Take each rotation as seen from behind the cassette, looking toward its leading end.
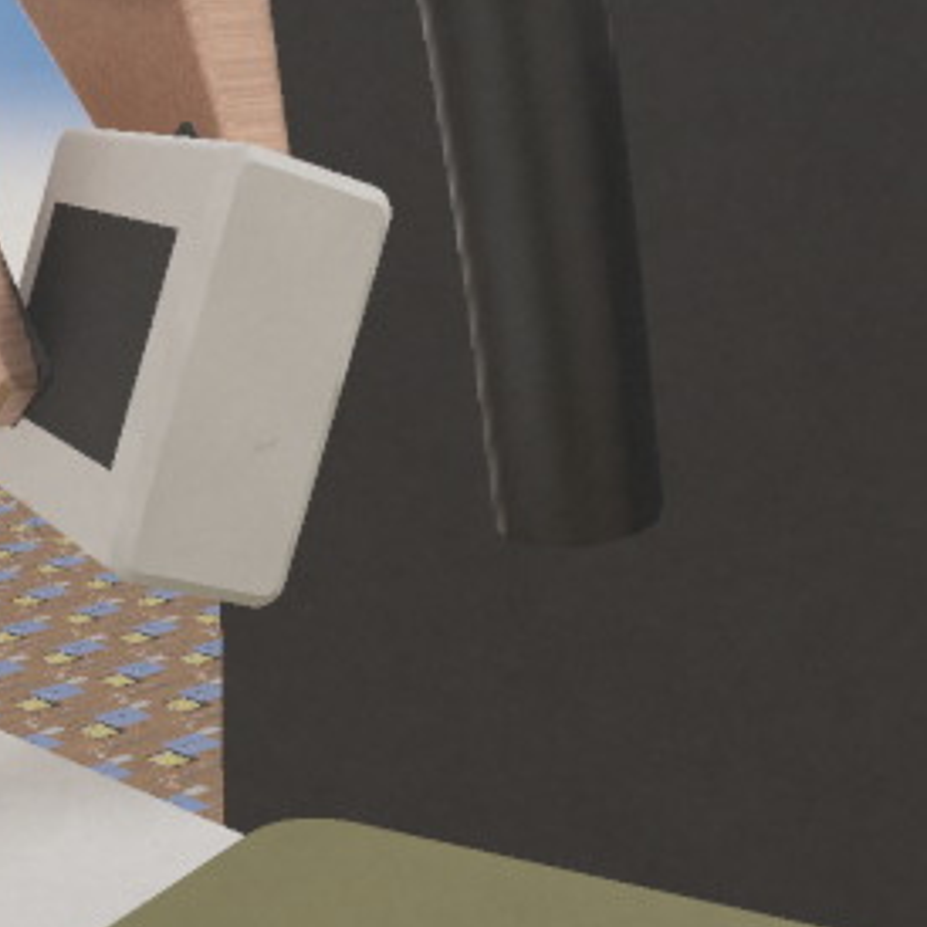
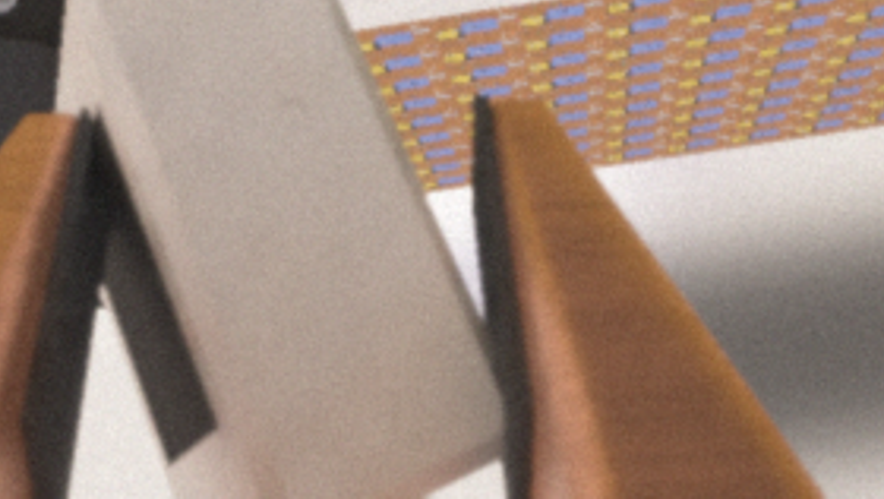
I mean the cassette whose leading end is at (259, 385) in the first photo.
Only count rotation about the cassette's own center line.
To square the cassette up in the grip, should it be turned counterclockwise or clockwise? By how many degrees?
22.5° clockwise
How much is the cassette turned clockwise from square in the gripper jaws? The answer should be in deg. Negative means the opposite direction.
-22.5
